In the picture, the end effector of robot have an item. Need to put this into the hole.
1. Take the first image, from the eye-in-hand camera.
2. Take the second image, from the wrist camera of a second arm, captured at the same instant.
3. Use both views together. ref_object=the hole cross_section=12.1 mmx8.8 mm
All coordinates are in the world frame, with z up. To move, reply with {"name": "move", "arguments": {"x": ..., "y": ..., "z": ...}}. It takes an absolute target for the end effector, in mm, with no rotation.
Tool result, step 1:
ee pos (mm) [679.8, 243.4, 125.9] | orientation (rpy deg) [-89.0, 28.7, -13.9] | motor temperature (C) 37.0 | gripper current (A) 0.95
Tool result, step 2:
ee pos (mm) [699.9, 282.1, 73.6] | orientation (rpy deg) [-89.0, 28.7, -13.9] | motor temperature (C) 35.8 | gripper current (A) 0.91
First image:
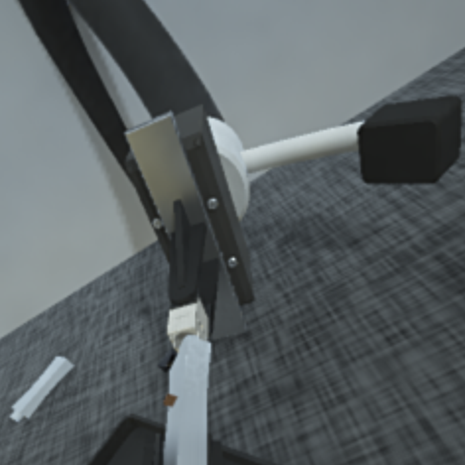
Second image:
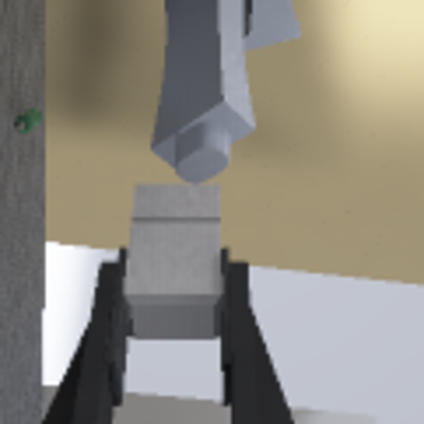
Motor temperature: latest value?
35.8 C
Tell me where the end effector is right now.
[699.9, 282.1, 73.6]
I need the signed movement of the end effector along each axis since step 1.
[20.1, 38.7, -52.3]
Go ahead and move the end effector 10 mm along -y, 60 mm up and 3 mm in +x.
{"name": "move", "arguments": {"x": 702.9, "y": 272.1, "z": 133.6}}
